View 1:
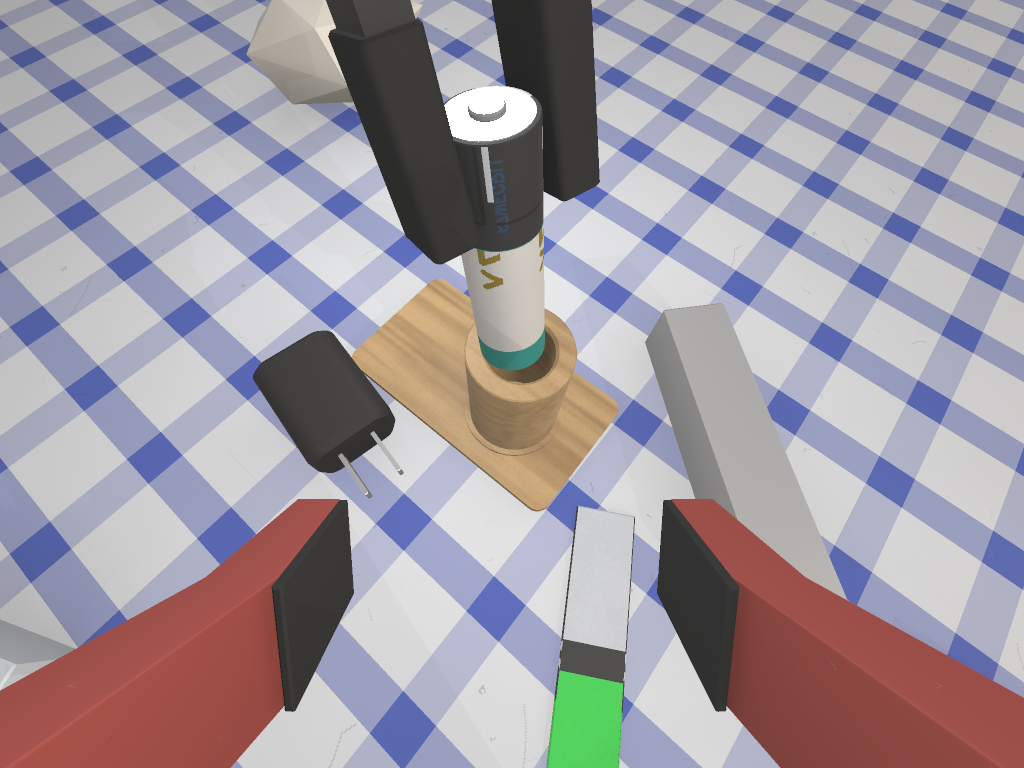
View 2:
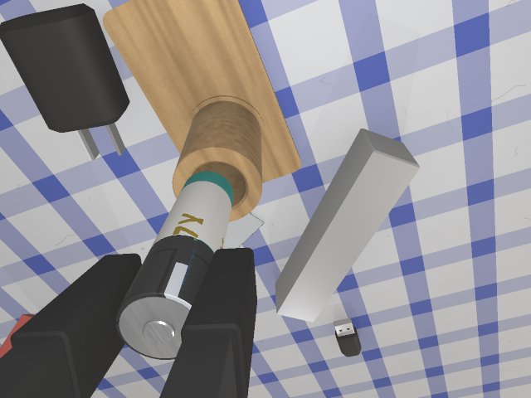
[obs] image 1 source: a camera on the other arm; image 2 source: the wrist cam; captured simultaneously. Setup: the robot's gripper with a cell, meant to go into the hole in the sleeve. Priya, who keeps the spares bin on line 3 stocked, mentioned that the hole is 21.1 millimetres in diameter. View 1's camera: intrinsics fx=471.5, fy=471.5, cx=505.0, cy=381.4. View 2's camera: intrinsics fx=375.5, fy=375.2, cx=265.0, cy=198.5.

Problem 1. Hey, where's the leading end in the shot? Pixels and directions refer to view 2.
(208, 194)

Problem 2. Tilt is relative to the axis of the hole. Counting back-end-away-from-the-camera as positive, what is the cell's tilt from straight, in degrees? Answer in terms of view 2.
-8 degrees

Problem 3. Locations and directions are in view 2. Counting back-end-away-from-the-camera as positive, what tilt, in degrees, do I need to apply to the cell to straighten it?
8 degrees

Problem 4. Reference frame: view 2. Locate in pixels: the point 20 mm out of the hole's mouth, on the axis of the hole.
(212, 221)

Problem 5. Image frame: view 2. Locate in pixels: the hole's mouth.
(217, 188)

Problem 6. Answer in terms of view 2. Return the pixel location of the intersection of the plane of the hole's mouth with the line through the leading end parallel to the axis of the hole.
(209, 187)

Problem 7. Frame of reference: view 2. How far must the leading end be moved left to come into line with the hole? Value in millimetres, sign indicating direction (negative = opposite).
-2.8

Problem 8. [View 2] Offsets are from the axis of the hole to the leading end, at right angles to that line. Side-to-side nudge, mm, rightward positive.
2.8 mm

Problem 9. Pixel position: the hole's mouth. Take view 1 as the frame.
(520, 349)

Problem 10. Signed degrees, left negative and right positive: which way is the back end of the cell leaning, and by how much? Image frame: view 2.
-4°

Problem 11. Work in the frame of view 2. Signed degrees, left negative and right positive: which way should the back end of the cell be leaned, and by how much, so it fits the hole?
+4°

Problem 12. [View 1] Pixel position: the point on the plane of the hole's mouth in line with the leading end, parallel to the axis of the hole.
(511, 352)

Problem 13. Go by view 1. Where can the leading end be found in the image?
(512, 344)

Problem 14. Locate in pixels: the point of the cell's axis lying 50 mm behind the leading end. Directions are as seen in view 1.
(496, 190)

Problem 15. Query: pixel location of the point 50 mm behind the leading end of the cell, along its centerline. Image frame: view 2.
(176, 282)

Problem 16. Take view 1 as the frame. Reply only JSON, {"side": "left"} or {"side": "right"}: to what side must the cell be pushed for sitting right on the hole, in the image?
{"side": "right"}

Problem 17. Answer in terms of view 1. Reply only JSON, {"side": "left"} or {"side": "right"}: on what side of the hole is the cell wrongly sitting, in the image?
{"side": "left"}
